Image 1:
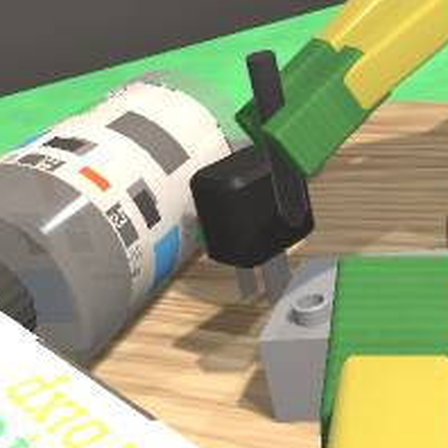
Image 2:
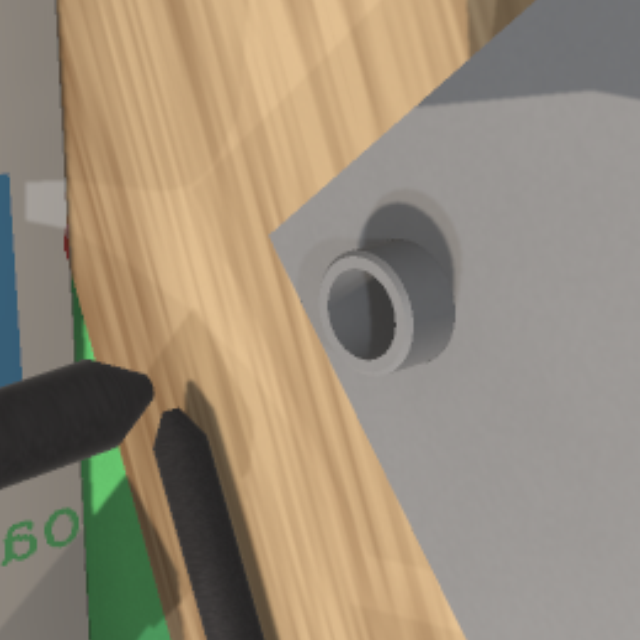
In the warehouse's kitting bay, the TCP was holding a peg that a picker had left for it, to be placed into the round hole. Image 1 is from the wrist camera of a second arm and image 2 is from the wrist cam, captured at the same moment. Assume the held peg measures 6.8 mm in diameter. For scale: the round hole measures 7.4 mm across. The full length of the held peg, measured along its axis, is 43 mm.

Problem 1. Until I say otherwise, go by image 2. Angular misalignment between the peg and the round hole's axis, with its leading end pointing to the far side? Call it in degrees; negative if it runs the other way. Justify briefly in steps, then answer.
If it were straight, the peg would be seen about 56° from end-on
It's seen about 61° from end-on
Its rear end leans 61 - 56 = 5° to the far side, so its leading end points to the near side
Answer: -5
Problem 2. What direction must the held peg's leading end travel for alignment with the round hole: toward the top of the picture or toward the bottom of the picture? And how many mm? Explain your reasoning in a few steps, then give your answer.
Leading end at (145, 387), round hole at (360, 314)
Gap along the axis ≈ 21.2 mm
Pushed straight in, it lands at (364, 324)
Its miss has a component of 10.6 px toward the bottom of the picture
Scale that way ≈ 12.71 px/mm
Offset = 10.6 / 12.71 = 0.8 mm
Answer: 0.8 mm up
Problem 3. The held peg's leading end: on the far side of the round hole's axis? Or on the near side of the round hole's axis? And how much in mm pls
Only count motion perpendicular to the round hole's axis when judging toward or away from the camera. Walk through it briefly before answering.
Image 2: leading end at (145, 387), round hole at (360, 314)
Image 1: leading end at (297, 225), round hole at (309, 300)
Let g be the gap along the axis, d the offset away from image 2's camera, and s the offset downward in image 2
s ≈ 0.8 mm
In image 2 it looks 15.8 mm out along the axis: 0.75 g + 0.66 d = 15.8
In image 1 it looks 18.9 mm out along the axis: 0.9 g - 0.37 d - 0.24 s = 18.9
Solving: g = 21.2 mm, d = -0.1 mm
Answer: 0.1 mm to the near side
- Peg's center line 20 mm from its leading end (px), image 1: (280, 150)
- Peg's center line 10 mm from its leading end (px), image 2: (27, 428)
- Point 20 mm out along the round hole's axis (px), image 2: (155, 372)
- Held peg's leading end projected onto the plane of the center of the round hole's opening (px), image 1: (312, 300)
